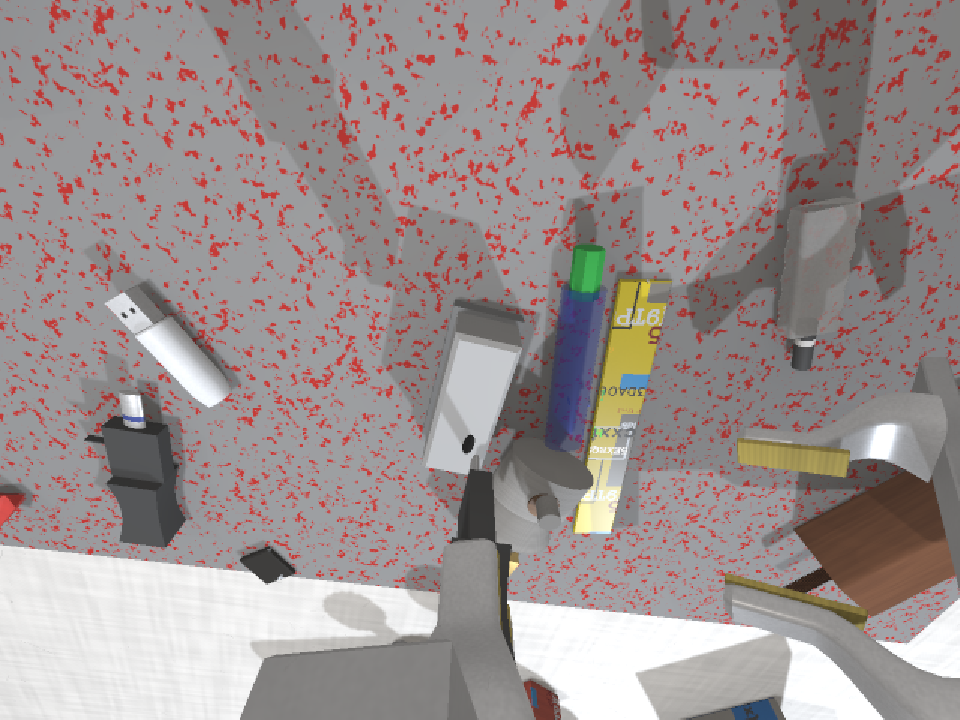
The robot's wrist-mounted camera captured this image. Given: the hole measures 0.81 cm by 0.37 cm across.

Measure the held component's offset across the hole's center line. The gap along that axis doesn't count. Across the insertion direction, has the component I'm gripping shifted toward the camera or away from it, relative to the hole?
It has shifted away from the camera.
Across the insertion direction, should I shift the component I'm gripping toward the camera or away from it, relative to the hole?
I should shift it toward the camera.
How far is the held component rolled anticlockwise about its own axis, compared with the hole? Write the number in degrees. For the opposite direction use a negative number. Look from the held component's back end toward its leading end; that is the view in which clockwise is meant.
3
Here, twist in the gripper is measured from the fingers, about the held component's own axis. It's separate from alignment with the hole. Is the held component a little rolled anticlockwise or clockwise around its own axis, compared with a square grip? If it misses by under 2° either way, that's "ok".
Clockwise
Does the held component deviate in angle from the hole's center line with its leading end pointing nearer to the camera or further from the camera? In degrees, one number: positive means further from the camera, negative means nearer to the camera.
1
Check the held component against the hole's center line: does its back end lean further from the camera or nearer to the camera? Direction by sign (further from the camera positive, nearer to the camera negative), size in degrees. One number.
-1
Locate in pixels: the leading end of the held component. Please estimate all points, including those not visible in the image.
(474, 462)
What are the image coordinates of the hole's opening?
(468, 444)
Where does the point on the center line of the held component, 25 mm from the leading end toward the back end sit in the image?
(474, 524)
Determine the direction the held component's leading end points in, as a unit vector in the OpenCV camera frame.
[-0.01, -0.46, 0.89]
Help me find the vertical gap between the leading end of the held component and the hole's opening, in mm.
4.4 mm
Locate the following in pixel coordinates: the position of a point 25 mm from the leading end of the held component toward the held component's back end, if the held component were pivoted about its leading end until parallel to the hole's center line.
(474, 525)
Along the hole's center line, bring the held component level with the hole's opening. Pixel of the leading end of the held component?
(474, 453)
